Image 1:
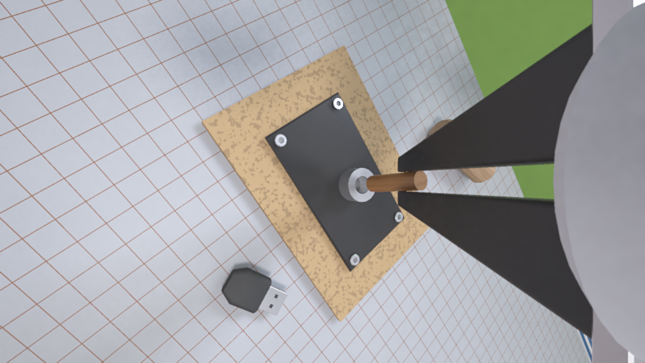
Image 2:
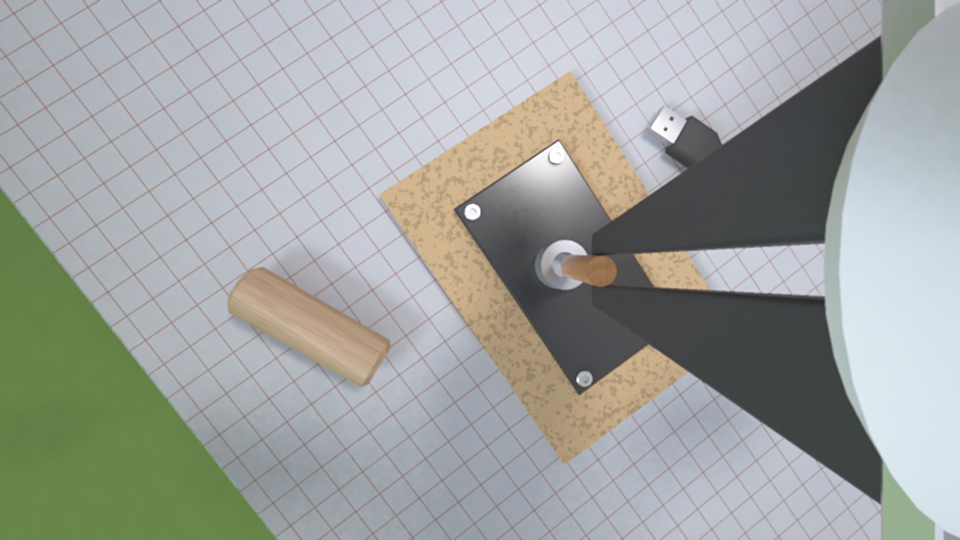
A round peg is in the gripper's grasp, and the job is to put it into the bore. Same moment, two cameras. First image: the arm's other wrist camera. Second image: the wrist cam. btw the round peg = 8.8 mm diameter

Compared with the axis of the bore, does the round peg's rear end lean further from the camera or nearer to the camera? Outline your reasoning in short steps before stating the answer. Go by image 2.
If it were straight, the round peg would be seen about 19° from end-on
It's seen about 15° from end-on
Its rear end leans 19 - 15 = 4° nearer to the camera, so its tip points further from the camera
=> nearer
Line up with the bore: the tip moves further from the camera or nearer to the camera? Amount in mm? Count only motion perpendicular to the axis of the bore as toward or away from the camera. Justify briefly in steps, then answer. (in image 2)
Image 2: tip at (572, 266), bore at (565, 264)
Image 1: tip at (372, 183), bore at (362, 184)
Let g be the gap along the axis, d the offset away from image 2's camera, and s the offset downward in image 2
s ≈ 0.7 mm
In image 2 it looks 2.6 mm out along the axis: 0.3 g + 0.95 d - 0.01 s = 2.6
In image 1 it looks 5.3 mm out along the axis: 0.59 g - 0.81 d - 0.04 s = 5.3
Solving: g = 8.9 mm, d = -0.1 mm
=> 0.1 mm further
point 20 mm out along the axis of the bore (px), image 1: (386, 185)
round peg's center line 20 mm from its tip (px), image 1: (400, 181)
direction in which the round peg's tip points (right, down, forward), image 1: [-0.52, 0.05, 0.85]
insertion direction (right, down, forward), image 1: [-0.47, 0.00, 0.88]
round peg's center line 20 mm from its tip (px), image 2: (589, 269)
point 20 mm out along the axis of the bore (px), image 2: (583, 264)
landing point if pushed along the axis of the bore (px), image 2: (565, 266)
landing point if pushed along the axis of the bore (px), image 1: (362, 183)
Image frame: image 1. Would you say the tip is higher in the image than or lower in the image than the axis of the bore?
higher
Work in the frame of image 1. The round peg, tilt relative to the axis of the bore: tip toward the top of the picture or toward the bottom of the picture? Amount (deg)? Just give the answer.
3° down
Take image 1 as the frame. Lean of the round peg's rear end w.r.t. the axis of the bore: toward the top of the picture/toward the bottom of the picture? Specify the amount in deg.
3° up
